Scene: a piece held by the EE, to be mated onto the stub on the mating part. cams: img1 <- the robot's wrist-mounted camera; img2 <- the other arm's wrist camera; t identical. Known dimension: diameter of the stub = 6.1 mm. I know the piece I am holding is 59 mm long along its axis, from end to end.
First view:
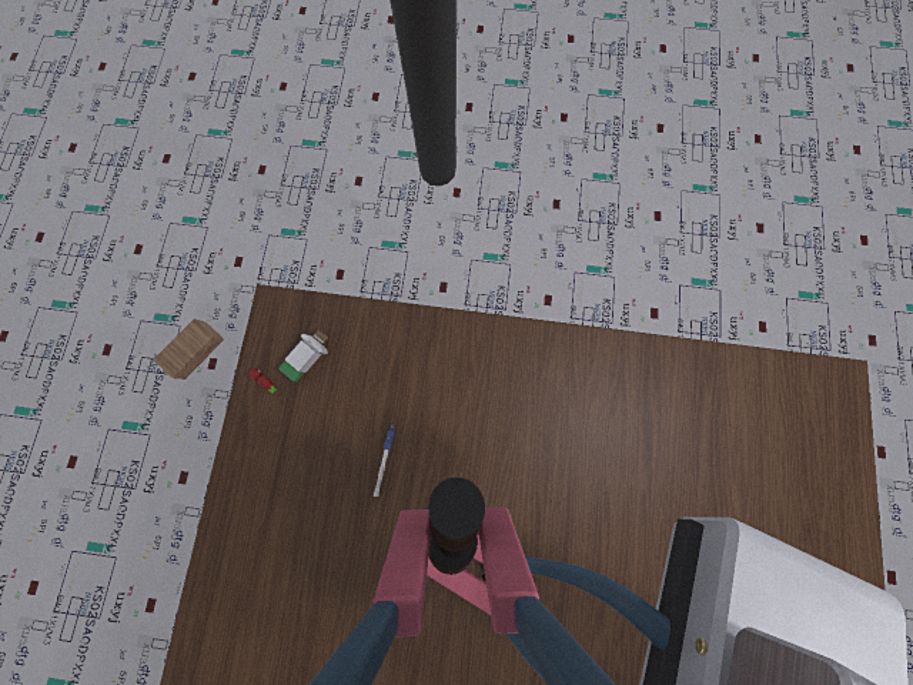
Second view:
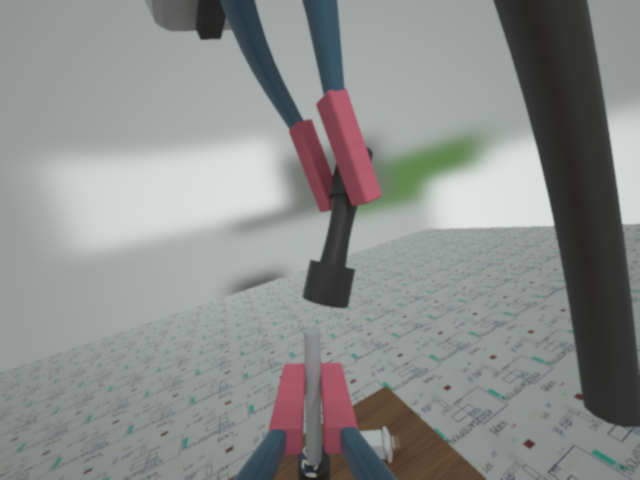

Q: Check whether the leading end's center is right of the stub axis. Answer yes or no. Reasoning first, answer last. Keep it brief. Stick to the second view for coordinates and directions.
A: Leading end at (324, 301), stub at (312, 330)
Gap along the axis ≈ 10.3 mm
Pushed straight on, it lands at (325, 328)
Its miss has a component of 12.8 px right
Scale that way ≈ 2.68 px/mm
Offset = 12.8 / 2.68 = 4.8 mm
=> yes
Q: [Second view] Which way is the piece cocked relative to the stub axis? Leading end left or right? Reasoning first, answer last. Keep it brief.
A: Leading end at (324, 301)
30 mm back along its center line: (341, 223)
If it were straight, that would be at (324, 220)
The difference has a component of 17.7 px right
At about 2.72 px/mm, that's 17.7 / 2.72 = 6.5 mm
Its rear end leans asin(6.5 / 30) = 13° that way, so its leading end points left
=> left
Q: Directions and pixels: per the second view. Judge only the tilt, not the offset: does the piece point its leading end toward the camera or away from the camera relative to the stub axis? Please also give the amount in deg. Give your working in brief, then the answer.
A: If it were straight, the piece would be seen about 68° from end-on
It's seen about 81° from end-on
Its rear end leans 81 - 68 = 13° away from the camera, so its leading end points toward the camera
=> toward, 13°
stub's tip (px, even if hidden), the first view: (446, 556)
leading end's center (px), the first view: (451, 546)
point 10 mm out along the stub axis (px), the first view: (448, 562)
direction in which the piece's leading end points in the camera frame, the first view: [-0.04, 0.62, 0.78]
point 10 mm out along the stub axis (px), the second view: (311, 304)
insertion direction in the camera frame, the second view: [0.01, 0.99, 0.14]
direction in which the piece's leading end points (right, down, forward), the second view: [-0.21, 0.97, -0.08]
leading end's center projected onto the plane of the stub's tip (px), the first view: (448, 542)
